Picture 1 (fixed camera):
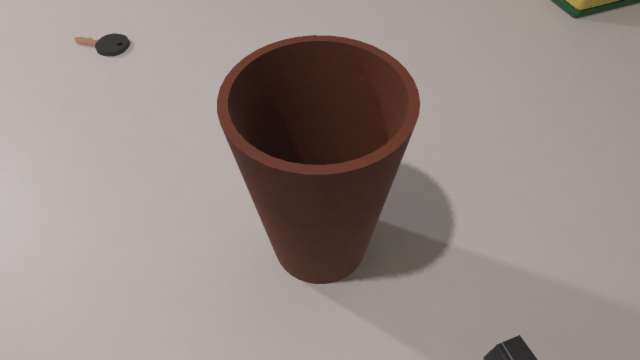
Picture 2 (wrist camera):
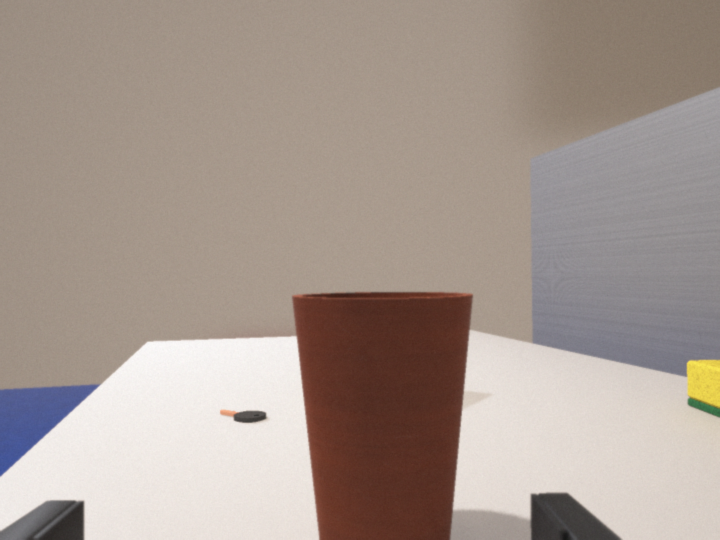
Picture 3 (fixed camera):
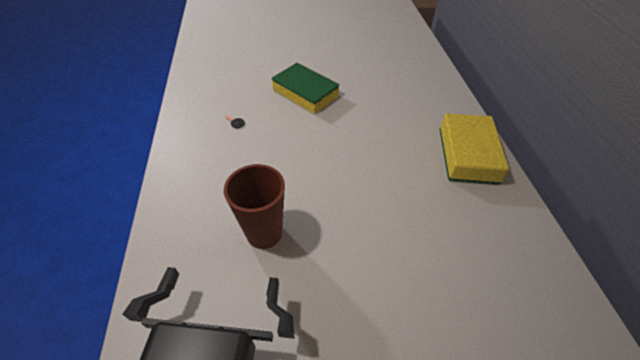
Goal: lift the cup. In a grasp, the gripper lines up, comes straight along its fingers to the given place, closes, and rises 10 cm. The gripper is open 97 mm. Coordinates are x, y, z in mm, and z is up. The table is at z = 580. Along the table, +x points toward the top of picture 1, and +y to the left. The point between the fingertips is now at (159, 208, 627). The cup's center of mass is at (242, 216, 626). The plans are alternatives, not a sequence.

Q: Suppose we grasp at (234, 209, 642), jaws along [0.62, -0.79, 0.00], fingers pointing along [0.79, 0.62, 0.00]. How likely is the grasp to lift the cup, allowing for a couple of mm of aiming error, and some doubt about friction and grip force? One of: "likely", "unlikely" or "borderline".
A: borderline

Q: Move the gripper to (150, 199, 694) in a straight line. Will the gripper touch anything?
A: No

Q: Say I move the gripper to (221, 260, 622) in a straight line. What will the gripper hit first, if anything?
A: The cup

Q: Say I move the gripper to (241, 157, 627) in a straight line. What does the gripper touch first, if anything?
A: The cup
